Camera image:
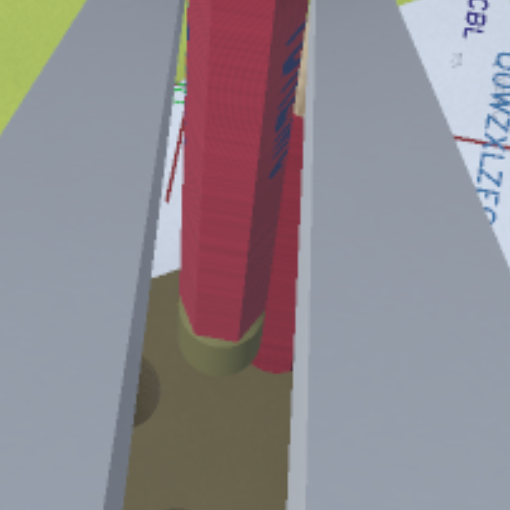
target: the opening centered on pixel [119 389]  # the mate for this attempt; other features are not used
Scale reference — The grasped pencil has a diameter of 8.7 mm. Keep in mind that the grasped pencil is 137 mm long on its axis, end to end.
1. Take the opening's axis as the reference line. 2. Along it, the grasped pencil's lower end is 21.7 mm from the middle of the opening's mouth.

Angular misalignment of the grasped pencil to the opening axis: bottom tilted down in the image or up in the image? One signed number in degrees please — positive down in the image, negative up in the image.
0

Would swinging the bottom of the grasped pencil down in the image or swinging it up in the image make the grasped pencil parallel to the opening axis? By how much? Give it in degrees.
0 degrees

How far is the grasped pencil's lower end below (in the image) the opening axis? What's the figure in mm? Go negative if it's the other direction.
-0.2
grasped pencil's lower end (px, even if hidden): [219, 337]
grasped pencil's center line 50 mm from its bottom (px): [231, 188]
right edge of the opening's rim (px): [160, 389]
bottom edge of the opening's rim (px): [120, 430]
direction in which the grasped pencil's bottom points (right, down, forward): [0.02, 0.45, 0.89]
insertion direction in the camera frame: [0.02, 0.45, 0.89]
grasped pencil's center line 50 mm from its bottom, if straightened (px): [231, 188]
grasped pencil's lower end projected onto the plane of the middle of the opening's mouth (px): [215, 387]
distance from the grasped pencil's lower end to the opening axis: 10.6 mm
